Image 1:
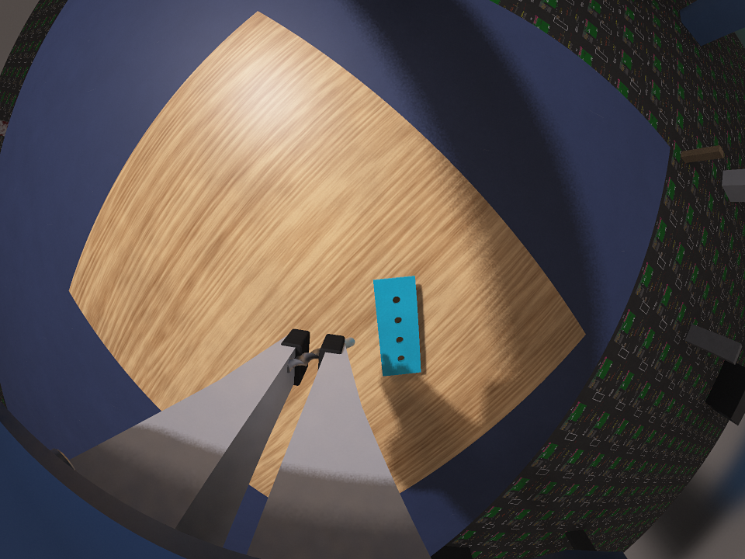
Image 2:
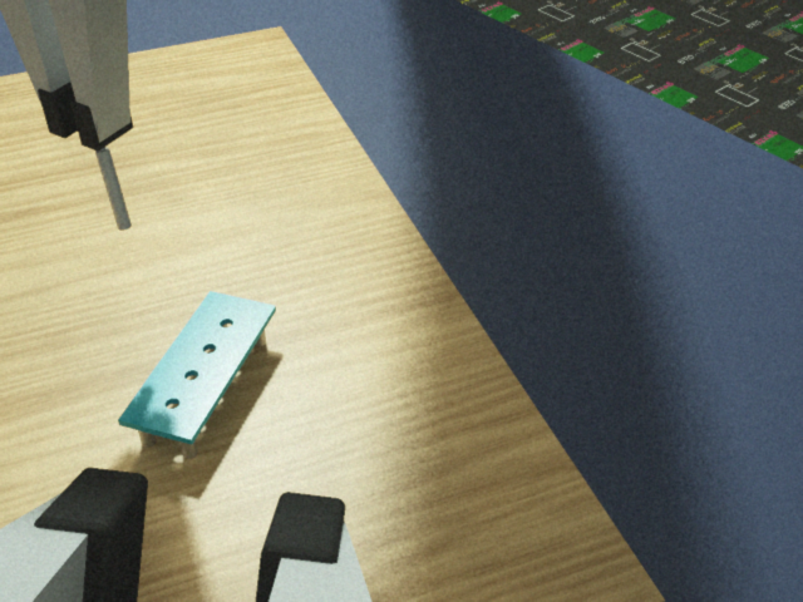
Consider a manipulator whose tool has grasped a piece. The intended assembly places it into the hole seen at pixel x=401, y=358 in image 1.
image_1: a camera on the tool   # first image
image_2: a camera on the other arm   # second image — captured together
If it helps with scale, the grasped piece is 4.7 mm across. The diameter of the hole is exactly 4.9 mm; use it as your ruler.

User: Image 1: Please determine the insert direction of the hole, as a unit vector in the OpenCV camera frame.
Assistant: [0.00, -0.17, 0.99]

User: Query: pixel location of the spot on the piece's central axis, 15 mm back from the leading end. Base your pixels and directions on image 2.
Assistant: (112, 185)

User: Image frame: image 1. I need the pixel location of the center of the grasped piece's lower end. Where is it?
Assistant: (350, 341)

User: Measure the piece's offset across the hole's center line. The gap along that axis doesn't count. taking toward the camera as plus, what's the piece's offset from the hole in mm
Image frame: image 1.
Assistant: +31.2 mm

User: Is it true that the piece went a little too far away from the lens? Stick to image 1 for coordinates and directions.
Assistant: No

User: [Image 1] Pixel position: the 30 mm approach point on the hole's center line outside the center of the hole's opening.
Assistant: (405, 380)

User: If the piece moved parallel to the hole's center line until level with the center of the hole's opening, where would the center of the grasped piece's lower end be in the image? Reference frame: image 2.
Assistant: (147, 322)

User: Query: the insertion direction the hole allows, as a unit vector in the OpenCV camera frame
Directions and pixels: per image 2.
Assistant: [0.00, 0.75, 0.67]

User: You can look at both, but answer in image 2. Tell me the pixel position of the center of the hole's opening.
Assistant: (172, 403)

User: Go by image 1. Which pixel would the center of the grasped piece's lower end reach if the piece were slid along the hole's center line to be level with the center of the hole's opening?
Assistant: (355, 317)

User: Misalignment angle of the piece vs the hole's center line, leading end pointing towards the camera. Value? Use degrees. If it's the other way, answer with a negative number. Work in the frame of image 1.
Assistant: -14

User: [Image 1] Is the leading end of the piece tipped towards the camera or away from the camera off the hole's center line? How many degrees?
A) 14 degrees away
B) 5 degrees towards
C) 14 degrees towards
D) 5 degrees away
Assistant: A

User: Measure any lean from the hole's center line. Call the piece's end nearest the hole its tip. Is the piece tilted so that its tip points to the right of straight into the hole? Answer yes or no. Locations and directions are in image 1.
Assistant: yes

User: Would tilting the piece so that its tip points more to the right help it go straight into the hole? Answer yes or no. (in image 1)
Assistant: no

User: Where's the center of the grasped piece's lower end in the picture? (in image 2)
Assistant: (125, 228)

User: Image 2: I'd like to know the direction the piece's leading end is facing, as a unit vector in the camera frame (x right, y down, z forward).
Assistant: [0.17, 0.91, 0.39]

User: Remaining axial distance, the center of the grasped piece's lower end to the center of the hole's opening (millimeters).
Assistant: 42.8 mm

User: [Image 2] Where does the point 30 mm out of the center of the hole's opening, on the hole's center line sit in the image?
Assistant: (157, 338)

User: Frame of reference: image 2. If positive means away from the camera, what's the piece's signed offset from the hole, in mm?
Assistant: +42.2 mm
